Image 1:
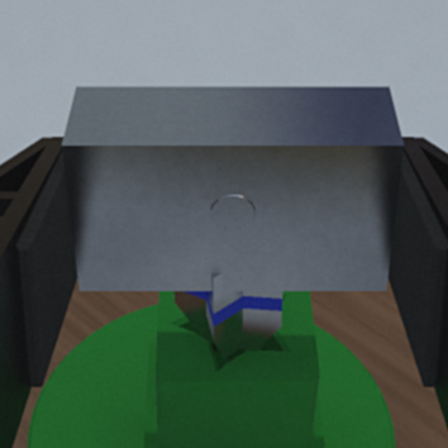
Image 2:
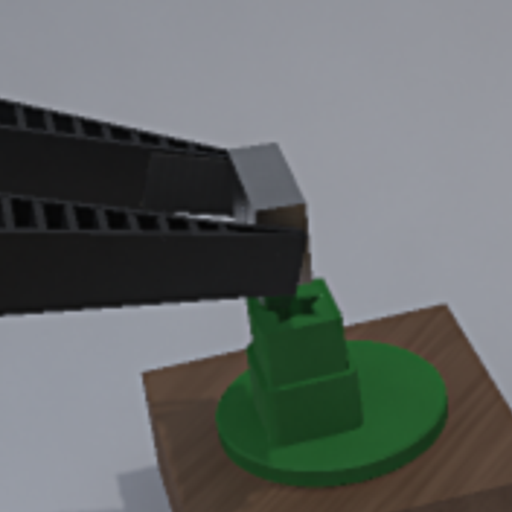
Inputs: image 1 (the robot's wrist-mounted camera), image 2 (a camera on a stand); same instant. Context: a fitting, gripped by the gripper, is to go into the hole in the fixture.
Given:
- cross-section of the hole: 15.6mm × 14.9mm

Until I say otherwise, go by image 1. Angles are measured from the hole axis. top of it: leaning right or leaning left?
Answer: left
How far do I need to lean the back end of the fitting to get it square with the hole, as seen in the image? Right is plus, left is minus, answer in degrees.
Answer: 2°
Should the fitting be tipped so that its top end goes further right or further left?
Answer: right
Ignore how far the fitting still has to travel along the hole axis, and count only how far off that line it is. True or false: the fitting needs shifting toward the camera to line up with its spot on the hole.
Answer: False
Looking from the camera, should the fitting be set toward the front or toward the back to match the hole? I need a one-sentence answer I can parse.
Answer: It should be set toward the back.
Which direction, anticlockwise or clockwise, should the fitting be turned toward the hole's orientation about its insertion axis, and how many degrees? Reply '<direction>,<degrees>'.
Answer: anticlockwise,2
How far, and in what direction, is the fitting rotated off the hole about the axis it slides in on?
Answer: 2 degrees clockwise
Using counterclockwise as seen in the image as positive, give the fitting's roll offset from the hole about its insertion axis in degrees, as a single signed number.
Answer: -2
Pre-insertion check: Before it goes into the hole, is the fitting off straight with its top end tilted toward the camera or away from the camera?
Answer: Its top end is tilted 3° away from the camera.
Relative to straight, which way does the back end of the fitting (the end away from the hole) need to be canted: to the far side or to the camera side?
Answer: Camera side
